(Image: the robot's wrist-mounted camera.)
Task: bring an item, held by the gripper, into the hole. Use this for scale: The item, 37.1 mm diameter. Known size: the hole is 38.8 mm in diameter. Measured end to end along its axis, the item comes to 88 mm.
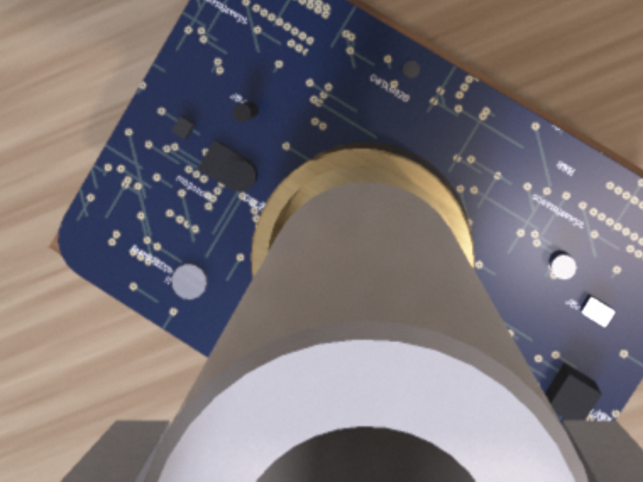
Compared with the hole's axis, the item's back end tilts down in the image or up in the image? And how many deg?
1° up

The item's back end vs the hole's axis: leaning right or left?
right

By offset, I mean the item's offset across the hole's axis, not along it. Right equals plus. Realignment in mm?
-2.1 mm

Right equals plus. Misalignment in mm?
2.1 mm
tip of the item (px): (366,281)
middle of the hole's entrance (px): (361,261)
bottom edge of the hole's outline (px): (361,355)
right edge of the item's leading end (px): (465,281)
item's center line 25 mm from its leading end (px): (366,321)
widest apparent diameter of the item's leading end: 199 px
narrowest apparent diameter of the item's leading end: 198 px
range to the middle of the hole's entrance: 17.0 cm
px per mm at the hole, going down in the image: 4.9

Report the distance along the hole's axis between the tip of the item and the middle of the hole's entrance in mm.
Hard to tell when looking along the axis: probably 3 to 21 mm. A look from the side would settle it.
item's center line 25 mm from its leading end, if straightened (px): (352,325)
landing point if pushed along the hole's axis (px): (372,262)
